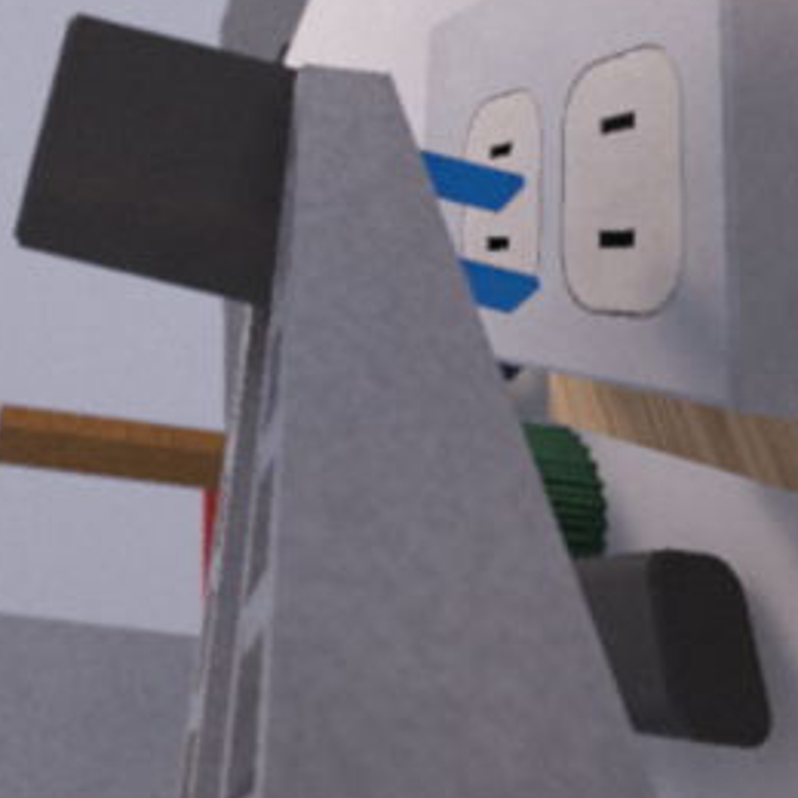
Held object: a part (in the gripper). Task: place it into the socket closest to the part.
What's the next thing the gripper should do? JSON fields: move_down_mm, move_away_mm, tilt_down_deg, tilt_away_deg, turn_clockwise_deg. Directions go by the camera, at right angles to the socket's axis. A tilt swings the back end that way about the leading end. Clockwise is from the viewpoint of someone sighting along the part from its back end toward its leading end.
{"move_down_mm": -8.3, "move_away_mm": -1.8, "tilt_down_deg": 6, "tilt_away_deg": 0, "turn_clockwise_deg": 27}
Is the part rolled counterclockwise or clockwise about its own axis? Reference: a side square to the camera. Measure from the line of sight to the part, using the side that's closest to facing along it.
counterclockwise
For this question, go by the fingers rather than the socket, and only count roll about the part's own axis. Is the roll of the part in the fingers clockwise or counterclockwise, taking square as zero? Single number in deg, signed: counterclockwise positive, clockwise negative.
-0.6
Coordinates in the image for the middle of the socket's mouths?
(616, 180)
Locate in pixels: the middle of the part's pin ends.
(520, 244)
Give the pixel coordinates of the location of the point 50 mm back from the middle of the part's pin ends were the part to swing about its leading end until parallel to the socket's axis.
(71, 182)
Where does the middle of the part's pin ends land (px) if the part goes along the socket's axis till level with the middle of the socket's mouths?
(602, 255)
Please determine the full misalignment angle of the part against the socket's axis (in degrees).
6.1 deg
